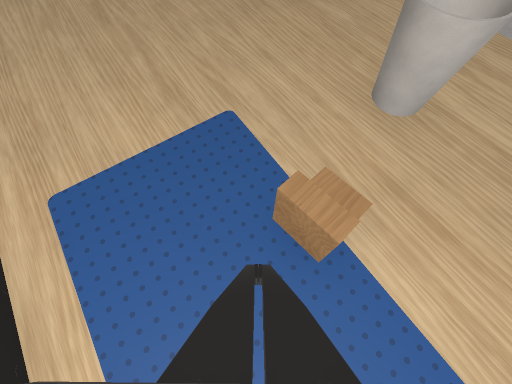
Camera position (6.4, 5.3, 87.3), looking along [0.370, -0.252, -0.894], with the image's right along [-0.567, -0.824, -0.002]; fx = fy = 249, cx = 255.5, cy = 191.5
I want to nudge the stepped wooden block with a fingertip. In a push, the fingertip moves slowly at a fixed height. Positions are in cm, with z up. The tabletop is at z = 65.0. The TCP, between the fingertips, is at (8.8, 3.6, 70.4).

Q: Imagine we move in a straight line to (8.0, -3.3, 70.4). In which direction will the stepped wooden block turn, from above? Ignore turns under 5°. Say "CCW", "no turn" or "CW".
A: CCW

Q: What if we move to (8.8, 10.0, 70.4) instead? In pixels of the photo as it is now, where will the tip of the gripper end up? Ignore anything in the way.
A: (168, 331)

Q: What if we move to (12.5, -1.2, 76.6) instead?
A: (291, 136)
